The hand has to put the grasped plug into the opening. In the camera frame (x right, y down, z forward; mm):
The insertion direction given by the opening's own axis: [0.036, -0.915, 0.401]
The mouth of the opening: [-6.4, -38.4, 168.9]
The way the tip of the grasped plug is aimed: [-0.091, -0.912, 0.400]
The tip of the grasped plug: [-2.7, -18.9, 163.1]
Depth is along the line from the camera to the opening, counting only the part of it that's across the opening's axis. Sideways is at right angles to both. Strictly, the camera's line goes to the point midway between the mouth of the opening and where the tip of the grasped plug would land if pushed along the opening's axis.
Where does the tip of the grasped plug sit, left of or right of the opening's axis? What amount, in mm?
right, 5 mm

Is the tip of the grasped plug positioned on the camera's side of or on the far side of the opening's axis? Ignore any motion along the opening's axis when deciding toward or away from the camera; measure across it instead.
far side

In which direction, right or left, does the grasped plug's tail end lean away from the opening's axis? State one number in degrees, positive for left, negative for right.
-7
